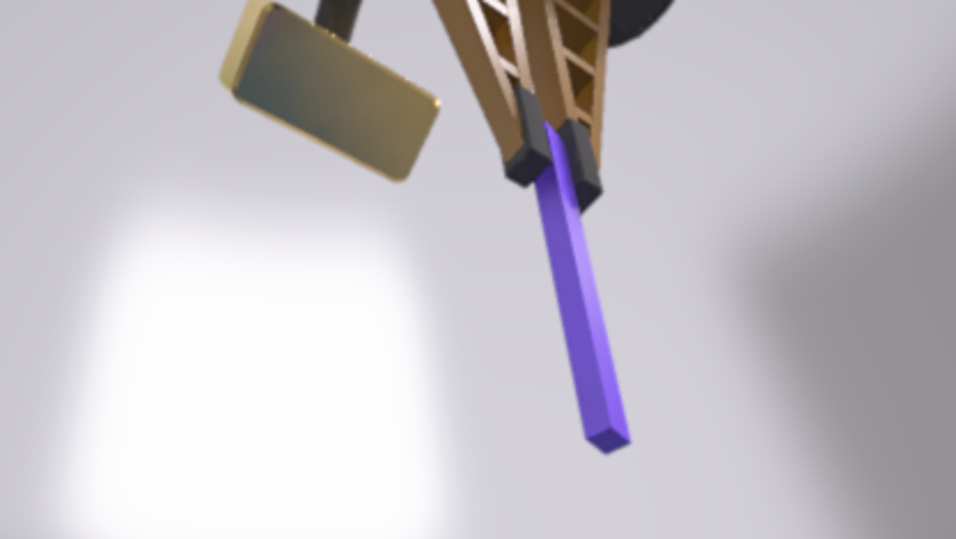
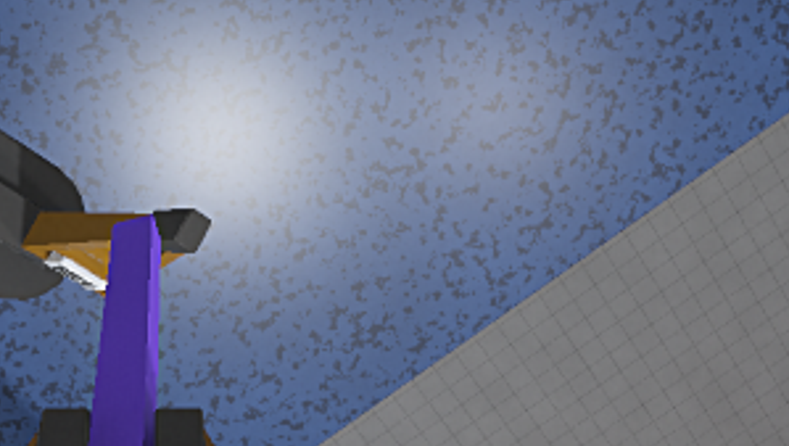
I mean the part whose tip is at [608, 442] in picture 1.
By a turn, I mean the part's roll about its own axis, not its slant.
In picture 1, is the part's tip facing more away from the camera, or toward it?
toward

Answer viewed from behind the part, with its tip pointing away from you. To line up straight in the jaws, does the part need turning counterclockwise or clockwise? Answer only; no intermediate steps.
clockwise

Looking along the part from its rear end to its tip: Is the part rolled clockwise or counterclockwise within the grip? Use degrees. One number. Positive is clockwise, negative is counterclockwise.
-16.0

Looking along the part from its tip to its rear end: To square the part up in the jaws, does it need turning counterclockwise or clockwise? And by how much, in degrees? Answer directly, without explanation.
counterclockwise, 16.0°
